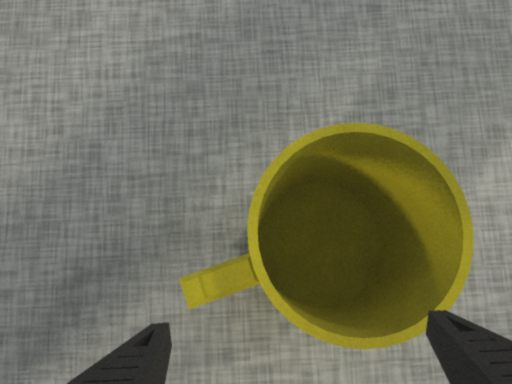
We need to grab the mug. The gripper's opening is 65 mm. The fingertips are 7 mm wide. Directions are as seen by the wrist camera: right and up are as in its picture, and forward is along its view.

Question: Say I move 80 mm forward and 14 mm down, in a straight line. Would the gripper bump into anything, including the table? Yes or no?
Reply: Yes

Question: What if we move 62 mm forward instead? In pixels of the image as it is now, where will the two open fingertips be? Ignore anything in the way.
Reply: (202, 281) and (363, 273)
